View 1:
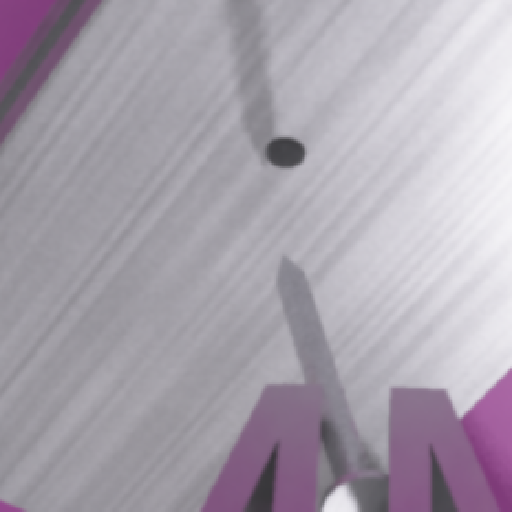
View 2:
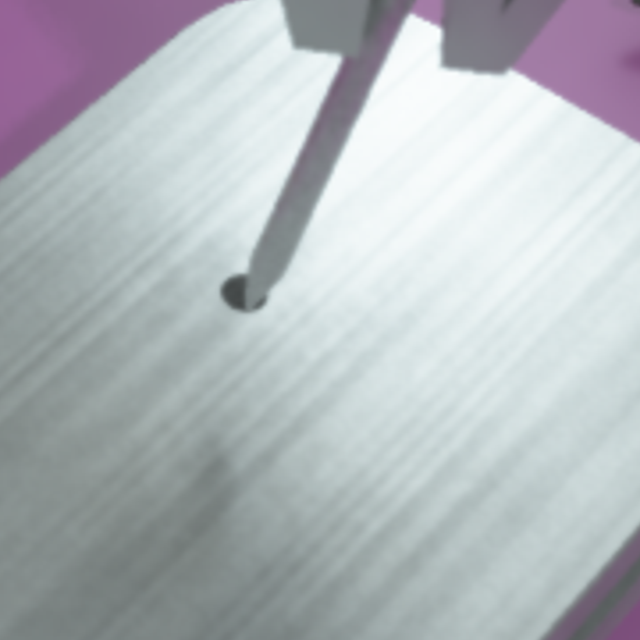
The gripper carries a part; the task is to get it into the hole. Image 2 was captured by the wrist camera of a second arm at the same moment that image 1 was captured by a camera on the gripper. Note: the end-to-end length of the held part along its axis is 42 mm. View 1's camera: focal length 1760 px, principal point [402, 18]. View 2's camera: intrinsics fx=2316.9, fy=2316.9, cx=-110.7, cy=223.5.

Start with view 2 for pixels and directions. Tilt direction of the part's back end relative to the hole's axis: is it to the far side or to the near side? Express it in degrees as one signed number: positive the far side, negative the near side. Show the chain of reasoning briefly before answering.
Tip at [247, 308]
30 mm back along its center line: [378, 30]
If it were straight, that would be at [288, 61]
The difference has a component of 57.0 px to the far side
At about 9.14 px/mm, that's 57.0 / 9.14 = 6.2 mm
Its back end leans asin(6.2 / 30) = 12° that way, so its tip points to the near side
Answer: 12

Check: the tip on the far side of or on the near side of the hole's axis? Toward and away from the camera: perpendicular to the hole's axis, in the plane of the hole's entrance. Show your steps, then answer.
View 2: tip at [247, 308], hole at [244, 293]
View 1: tip at [283, 256], hole at [285, 152]
Let g be the gap along the axis, d the offset away from view 2's camera, and s the offset to the right in view 2
s ≈ 0.5 mm
In view 2 it looks -1.3 mm out along the axis: 0.64 g + 0.77 d = -1.3
In view 1 it looks 11.0 mm out along the axis: 0.64 g - 0.77 d - 0.04 s = 11.0
Solving: g = 7.6 mm, d = -8.0 mm
Answer: near side
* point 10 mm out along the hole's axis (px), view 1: [279, 214]
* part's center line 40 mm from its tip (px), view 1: [357, 493]
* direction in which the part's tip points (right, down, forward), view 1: [-0.22, -0.39, 0.90]
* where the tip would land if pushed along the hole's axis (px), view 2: [238, 362]
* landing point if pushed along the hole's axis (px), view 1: [287, 209]
